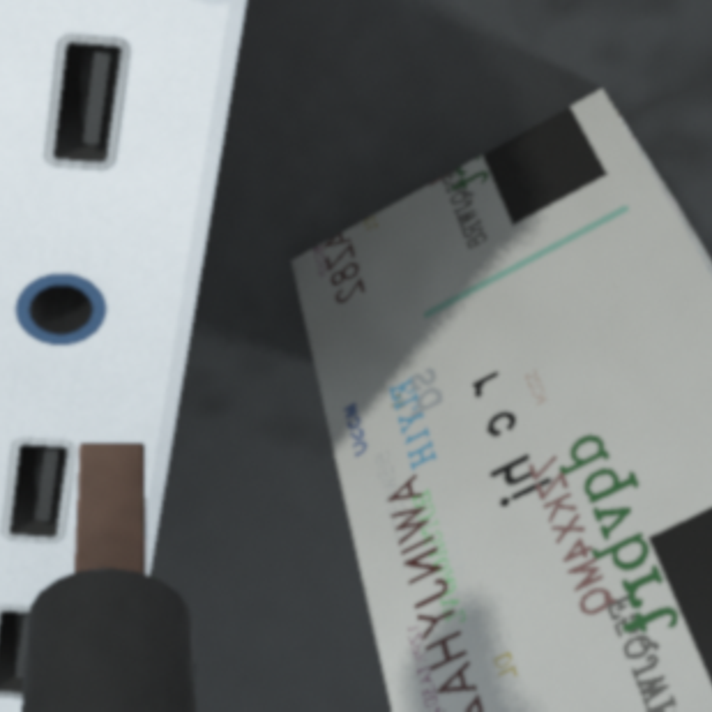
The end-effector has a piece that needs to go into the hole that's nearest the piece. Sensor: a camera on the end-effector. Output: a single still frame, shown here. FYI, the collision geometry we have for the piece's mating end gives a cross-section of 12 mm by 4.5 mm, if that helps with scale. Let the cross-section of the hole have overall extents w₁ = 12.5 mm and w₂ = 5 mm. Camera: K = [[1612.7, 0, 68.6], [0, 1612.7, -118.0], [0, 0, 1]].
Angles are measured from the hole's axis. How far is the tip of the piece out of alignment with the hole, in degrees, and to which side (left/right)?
3 degrees, right

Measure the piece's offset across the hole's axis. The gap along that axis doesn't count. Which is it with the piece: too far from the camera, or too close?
Too far from the camera, 7.8 mm.

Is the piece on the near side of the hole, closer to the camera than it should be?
No

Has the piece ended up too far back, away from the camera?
Yes

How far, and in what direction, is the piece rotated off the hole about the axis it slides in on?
8 degrees counterclockwise
